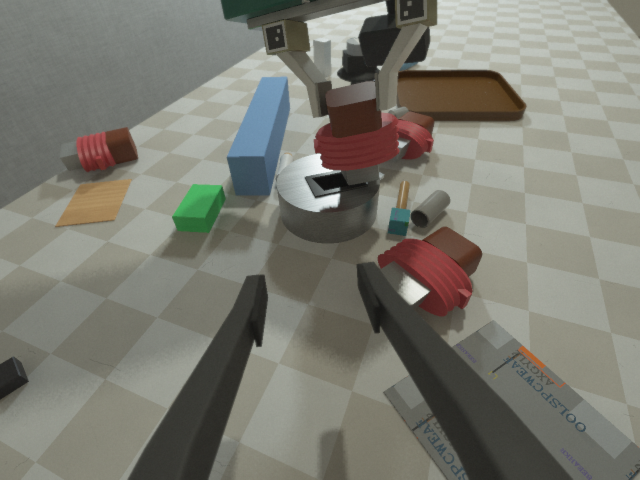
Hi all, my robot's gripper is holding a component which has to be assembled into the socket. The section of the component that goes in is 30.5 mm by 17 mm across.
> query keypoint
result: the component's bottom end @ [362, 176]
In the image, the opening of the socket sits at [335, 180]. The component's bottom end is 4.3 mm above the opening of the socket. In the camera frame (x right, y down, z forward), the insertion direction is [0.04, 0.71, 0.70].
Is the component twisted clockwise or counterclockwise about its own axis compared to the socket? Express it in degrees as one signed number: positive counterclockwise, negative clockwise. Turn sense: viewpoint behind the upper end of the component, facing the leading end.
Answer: -15

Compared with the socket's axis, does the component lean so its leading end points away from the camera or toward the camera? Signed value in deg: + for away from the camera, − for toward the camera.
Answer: 4

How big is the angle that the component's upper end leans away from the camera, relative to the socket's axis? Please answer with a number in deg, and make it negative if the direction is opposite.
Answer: -4

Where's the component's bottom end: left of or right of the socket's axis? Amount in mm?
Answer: 20.4 mm right

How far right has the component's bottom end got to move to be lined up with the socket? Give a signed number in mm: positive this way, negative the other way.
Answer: -20.4

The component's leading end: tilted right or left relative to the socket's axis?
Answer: right

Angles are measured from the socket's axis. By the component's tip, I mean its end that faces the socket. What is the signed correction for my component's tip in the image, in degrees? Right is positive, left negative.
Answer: -9°
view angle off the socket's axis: 56°
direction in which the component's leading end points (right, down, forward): [0.20, 0.66, 0.72]
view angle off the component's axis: 53°
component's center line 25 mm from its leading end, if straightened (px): [364, 146]
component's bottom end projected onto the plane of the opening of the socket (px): [361, 180]
